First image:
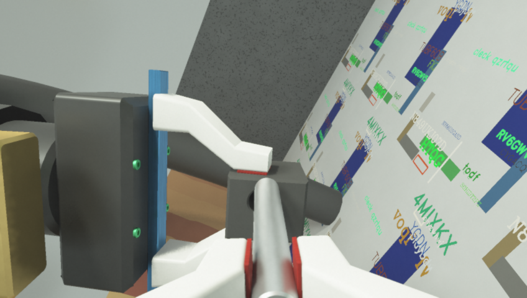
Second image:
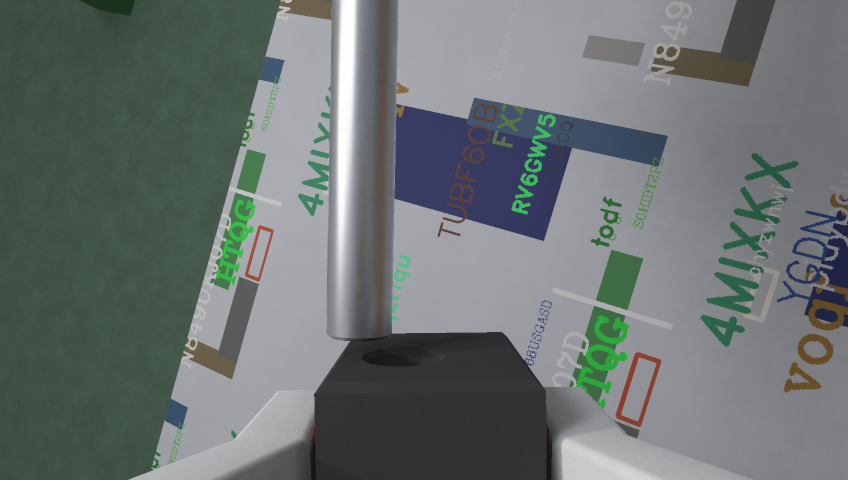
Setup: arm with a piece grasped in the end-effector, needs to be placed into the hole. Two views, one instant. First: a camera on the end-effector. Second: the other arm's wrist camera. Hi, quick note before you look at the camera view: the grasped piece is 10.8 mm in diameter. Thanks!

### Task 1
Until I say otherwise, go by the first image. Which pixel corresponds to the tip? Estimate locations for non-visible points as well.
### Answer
[266, 188]
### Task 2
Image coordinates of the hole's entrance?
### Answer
[261, 202]
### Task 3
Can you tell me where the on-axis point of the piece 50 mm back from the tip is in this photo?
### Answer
[270, 240]
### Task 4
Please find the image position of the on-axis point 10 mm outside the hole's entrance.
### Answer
[261, 209]
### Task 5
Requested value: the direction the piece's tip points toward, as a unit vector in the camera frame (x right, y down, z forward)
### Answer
[-0.02, -0.23, 0.97]
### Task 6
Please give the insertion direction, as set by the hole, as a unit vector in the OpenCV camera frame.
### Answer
[0.00, -0.19, 0.98]
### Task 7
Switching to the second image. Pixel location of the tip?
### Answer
[359, 336]
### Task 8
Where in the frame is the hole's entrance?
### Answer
[403, 356]
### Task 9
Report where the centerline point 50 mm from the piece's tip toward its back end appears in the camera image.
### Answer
[364, 31]
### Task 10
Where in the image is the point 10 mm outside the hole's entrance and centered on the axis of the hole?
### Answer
[402, 294]
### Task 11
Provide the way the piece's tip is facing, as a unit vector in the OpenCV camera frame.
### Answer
[-0.02, 1.00, 0.02]
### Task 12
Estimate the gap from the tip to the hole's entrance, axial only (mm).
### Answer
3.0 mm
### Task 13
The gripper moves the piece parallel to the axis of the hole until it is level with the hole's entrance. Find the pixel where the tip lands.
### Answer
[359, 354]
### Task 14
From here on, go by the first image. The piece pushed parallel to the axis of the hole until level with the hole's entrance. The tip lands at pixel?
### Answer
[266, 187]
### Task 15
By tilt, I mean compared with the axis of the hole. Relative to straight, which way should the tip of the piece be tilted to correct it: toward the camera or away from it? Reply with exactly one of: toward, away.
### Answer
away
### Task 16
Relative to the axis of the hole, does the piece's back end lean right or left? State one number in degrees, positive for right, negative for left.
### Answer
1
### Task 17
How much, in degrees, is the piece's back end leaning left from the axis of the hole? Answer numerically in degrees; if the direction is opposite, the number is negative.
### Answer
-1
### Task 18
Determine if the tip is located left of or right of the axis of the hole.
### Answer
right
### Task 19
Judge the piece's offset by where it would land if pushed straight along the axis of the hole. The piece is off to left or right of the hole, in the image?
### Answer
Right
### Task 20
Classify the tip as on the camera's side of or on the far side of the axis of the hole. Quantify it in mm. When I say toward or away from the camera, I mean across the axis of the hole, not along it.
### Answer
camera's side, 7.3 mm
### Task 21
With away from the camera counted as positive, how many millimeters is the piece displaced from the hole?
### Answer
-7.3 mm
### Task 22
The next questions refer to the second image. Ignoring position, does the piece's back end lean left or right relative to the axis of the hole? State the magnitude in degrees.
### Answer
right, 2°
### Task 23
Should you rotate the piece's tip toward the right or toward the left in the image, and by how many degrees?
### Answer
Toward the right, 2°
